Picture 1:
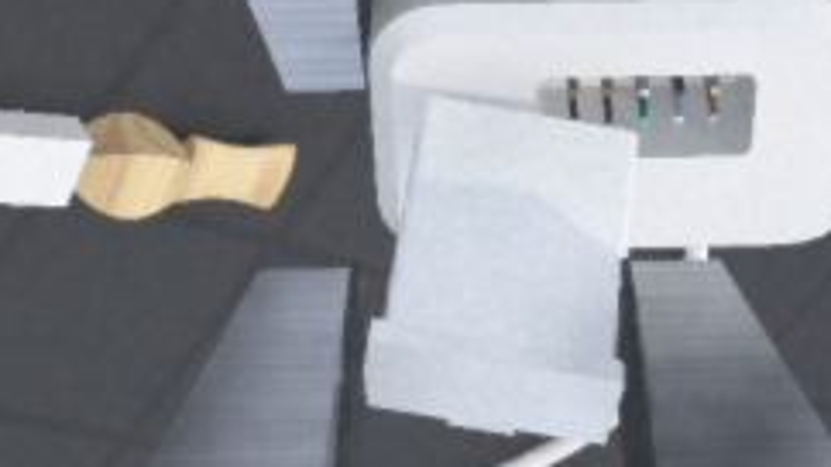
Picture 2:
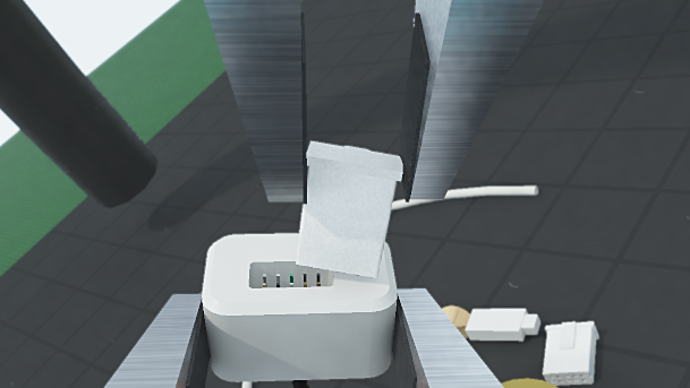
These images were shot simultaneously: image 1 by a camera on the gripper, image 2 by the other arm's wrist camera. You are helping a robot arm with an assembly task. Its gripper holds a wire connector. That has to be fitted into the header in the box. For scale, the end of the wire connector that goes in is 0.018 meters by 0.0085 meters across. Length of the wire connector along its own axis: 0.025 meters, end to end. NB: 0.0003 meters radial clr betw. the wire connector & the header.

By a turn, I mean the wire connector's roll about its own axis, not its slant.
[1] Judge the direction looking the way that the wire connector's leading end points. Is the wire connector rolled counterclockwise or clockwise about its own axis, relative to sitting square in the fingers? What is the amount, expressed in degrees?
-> clockwise, 8°
